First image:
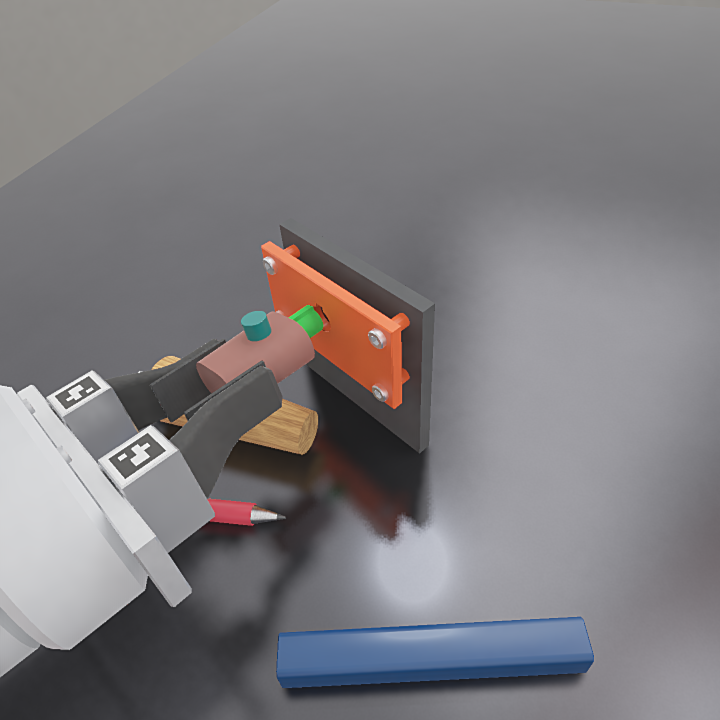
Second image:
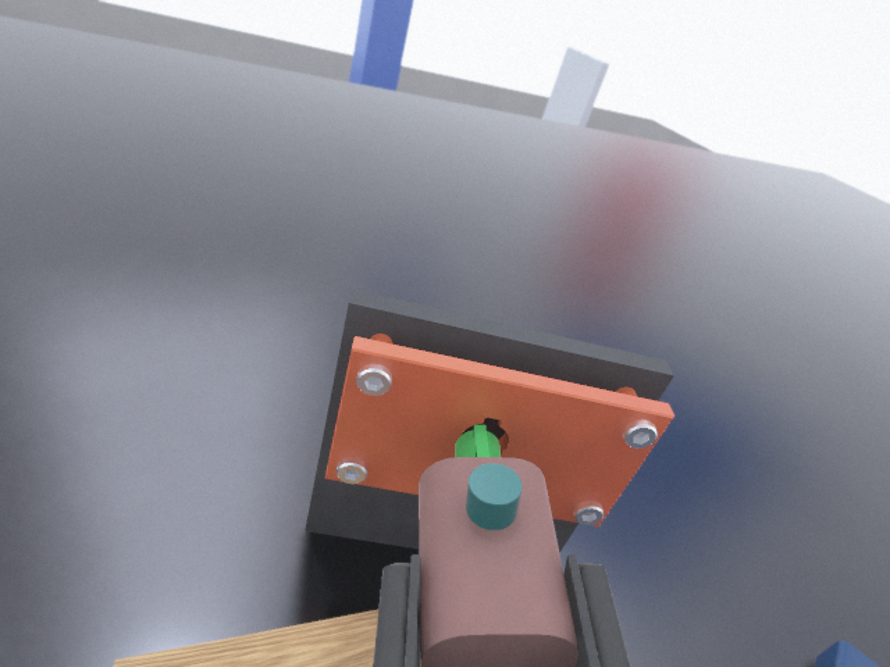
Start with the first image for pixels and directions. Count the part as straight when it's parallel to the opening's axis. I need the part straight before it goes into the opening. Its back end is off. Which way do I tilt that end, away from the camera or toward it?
Away from the camera.
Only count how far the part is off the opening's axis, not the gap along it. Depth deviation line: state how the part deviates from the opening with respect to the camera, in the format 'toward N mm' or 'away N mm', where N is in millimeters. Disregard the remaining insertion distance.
away 1.1 mm
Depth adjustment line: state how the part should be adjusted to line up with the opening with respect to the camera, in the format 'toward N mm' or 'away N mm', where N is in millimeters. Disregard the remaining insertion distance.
toward 1.1 mm
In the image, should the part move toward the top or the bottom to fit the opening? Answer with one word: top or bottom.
bottom
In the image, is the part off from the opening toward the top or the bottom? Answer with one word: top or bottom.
top
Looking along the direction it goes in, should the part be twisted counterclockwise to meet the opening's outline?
No.
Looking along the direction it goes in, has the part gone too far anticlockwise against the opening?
Yes
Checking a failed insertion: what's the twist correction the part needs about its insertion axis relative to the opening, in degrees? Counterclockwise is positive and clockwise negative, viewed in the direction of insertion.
-12°
